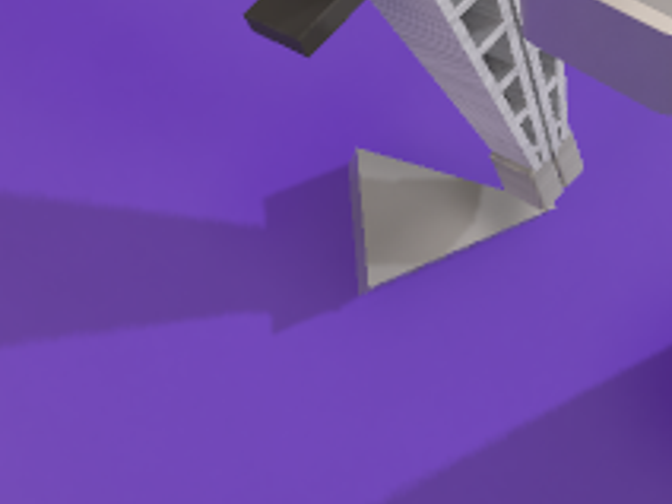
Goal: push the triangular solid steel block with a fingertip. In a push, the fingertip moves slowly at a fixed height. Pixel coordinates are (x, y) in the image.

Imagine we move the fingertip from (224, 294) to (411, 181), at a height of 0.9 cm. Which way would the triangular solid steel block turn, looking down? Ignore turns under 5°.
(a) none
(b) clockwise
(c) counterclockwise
b
